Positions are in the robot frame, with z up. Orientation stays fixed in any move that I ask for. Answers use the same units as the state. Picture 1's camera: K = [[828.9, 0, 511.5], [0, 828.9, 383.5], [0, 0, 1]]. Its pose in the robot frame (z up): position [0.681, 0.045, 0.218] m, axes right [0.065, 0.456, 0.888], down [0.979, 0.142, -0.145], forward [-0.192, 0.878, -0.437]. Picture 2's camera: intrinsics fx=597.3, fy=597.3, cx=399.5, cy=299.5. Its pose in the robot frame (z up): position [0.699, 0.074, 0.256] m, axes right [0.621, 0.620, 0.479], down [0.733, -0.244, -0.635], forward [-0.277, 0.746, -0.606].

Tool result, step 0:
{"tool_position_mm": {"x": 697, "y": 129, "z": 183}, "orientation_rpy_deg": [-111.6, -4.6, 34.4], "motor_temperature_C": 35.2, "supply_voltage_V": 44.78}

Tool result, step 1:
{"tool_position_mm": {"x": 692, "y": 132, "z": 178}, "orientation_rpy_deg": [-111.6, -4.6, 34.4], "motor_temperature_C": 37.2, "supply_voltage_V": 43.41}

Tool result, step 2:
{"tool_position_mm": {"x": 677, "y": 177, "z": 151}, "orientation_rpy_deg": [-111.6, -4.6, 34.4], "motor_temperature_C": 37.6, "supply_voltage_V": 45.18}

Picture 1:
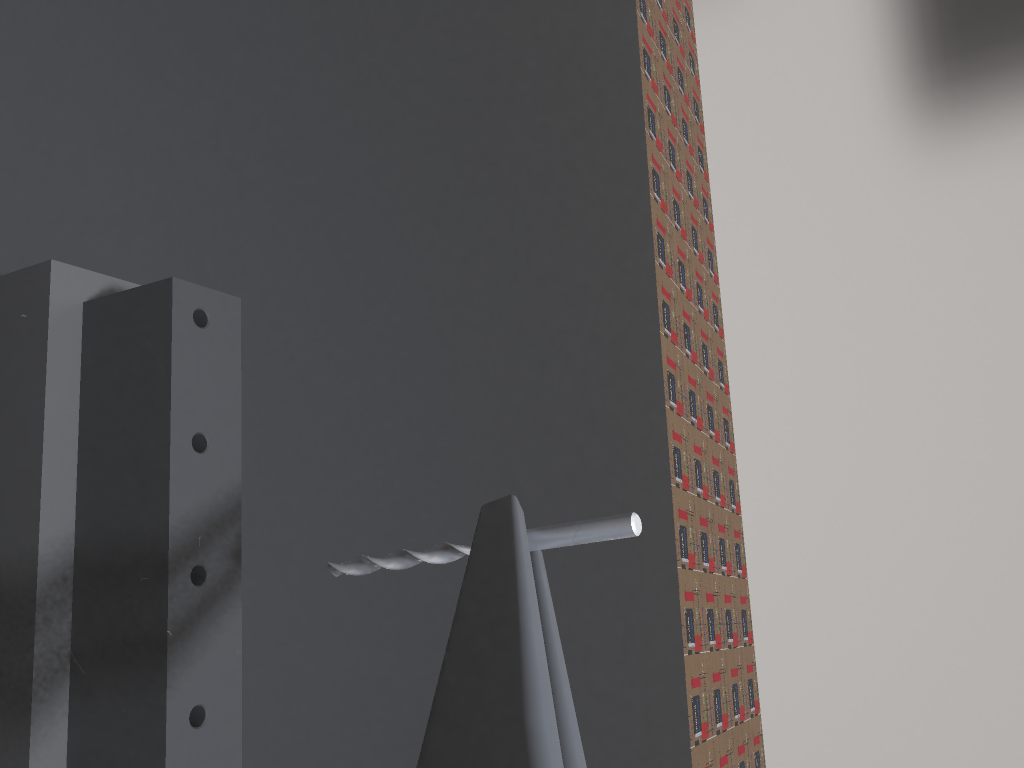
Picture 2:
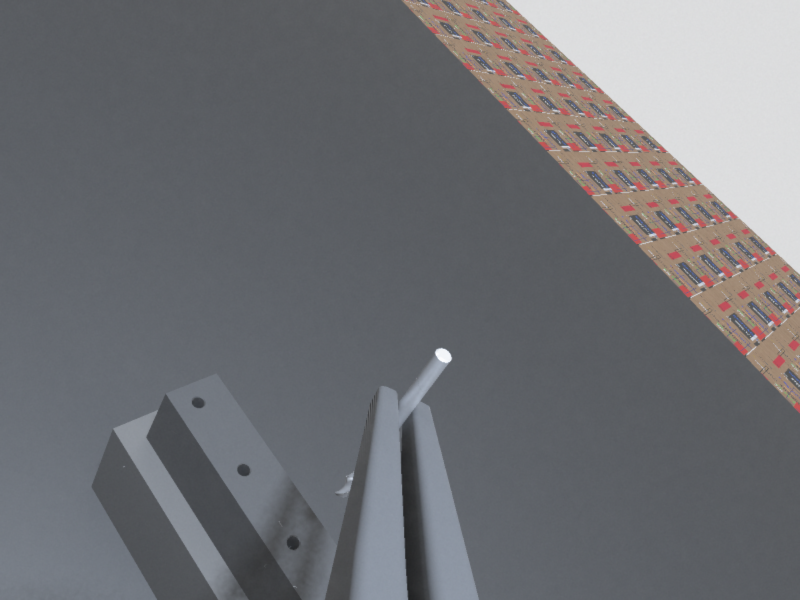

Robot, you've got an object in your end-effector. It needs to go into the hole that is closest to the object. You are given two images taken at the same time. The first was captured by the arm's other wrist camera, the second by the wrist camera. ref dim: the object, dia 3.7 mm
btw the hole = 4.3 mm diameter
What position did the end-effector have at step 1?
{"x": 692, "y": 132, "z": 178}
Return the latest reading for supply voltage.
45.18 V
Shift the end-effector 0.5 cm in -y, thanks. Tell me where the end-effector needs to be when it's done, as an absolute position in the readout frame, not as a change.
{"x": 677, "y": 172, "z": 151}
